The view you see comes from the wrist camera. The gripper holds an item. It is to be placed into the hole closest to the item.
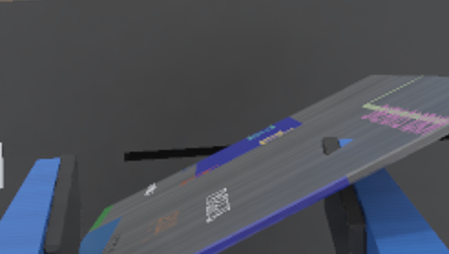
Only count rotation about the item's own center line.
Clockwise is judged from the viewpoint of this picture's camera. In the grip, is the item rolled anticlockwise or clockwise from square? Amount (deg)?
anticlockwise, 22°
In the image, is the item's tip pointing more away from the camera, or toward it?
away
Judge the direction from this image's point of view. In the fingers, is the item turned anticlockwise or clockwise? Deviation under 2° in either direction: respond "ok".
anticlockwise
